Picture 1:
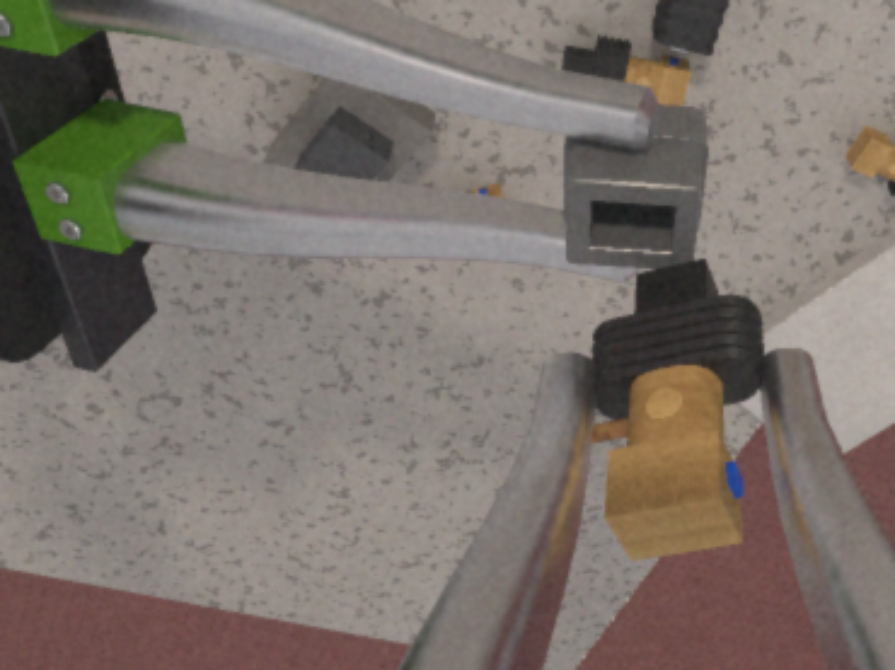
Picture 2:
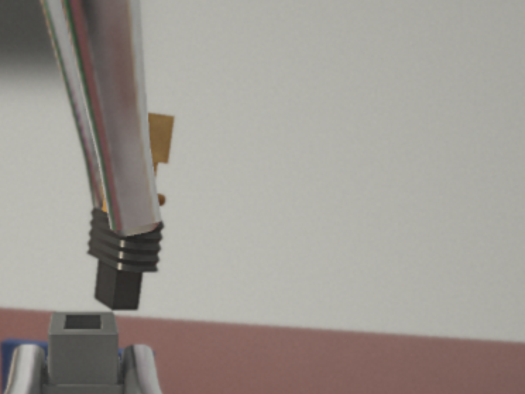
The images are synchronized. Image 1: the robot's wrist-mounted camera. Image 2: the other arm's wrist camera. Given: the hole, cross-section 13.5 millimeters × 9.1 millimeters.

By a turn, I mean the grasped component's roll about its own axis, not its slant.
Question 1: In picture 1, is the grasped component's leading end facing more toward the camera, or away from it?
Away
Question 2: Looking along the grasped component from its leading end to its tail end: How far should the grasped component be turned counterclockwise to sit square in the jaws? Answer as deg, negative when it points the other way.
+17
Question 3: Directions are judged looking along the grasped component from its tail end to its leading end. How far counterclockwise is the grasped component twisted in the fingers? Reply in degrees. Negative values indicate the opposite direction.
+17
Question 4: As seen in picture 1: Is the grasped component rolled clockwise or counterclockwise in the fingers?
Counterclockwise
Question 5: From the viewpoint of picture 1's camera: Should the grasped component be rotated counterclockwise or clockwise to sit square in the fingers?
Clockwise
